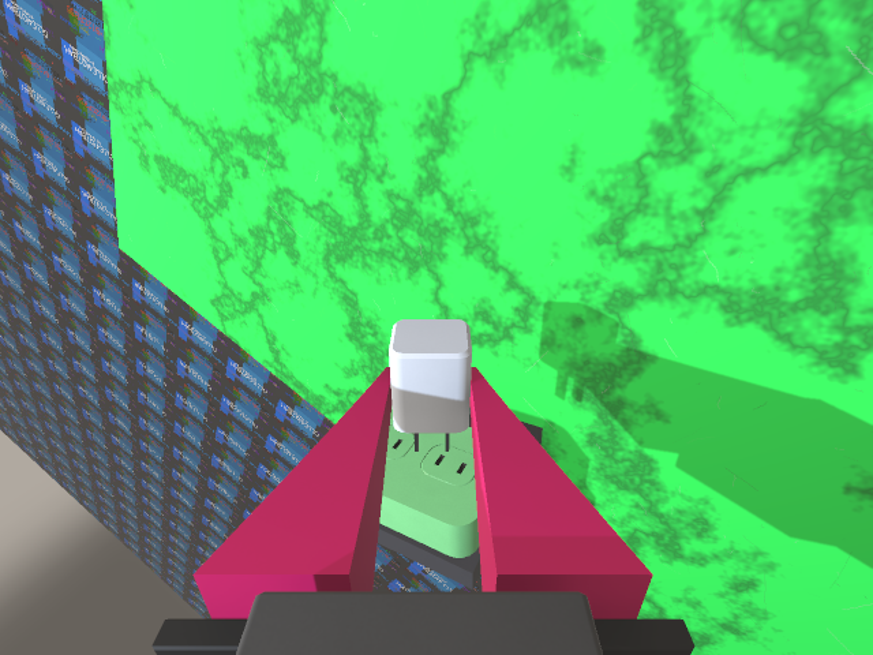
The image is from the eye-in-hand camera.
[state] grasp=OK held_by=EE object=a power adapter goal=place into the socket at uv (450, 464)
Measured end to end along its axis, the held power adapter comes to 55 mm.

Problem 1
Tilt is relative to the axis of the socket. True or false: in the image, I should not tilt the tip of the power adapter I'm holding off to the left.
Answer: True

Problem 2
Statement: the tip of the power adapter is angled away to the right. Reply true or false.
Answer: false

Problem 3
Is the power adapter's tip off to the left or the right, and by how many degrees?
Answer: The left, 2°

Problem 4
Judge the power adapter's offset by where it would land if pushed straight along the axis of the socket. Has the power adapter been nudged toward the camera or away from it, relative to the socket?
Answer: Toward it

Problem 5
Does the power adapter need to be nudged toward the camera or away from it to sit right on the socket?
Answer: Away from it

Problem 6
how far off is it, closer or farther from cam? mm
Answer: closer, 28 mm

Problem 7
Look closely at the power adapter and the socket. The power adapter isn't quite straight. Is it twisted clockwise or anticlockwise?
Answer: anticlockwise

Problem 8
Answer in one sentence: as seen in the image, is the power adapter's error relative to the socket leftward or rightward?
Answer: Its error is leftward.
